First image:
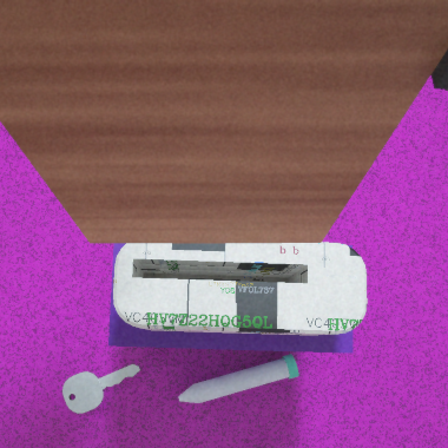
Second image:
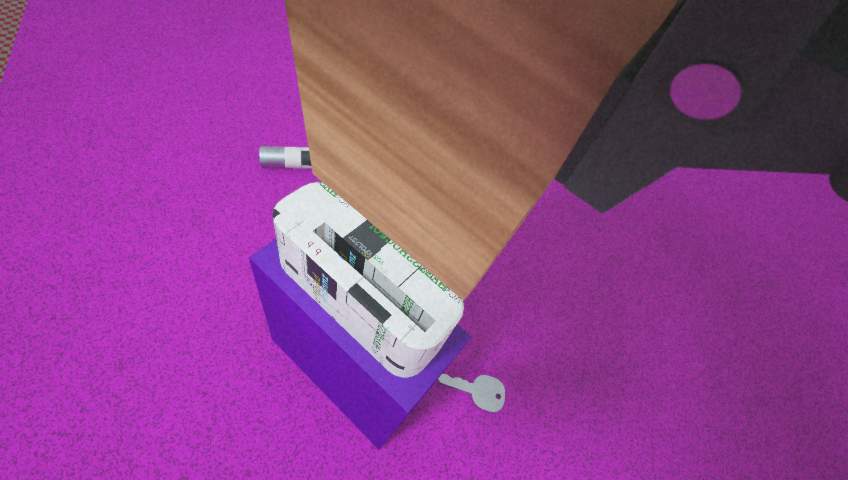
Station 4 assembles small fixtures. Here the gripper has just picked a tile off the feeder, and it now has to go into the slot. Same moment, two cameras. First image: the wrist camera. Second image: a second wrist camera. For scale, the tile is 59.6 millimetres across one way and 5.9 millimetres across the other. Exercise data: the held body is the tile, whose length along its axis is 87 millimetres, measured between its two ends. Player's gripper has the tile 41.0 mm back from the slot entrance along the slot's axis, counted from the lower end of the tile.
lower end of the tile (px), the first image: x=205, y=232
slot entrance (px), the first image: x=220, y=271
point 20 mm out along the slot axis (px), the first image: x=224, y=261
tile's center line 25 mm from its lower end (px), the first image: x=203, y=190
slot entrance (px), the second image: x=371, y=274
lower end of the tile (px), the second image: x=391, y=228
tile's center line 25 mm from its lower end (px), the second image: x=398, y=179
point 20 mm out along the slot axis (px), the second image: x=377, y=246
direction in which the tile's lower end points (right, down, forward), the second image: [-0.14, 0.45, 0.88]
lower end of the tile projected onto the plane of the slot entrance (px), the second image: x=376, y=291
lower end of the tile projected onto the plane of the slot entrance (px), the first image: x=202, y=259
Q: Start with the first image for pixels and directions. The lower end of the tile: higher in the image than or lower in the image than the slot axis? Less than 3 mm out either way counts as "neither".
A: higher
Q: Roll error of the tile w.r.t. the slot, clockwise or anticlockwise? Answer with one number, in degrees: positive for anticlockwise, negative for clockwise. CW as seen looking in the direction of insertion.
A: 1
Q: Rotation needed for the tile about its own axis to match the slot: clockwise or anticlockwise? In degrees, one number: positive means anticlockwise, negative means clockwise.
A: -1
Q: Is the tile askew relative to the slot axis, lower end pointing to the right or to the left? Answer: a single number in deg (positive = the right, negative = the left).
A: 2
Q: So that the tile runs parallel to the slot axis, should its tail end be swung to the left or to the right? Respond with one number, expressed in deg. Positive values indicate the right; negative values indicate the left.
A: 2
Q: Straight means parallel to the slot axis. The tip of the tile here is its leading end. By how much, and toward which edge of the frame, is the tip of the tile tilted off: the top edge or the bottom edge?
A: 8° toward the bottom edge
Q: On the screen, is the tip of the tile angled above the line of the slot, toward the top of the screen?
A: No
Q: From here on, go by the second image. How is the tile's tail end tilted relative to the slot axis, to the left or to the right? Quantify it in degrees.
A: left, 2 degrees
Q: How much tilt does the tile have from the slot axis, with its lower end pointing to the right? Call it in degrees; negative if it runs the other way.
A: 2
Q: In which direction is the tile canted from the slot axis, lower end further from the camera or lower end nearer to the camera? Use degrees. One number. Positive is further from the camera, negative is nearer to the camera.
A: 8
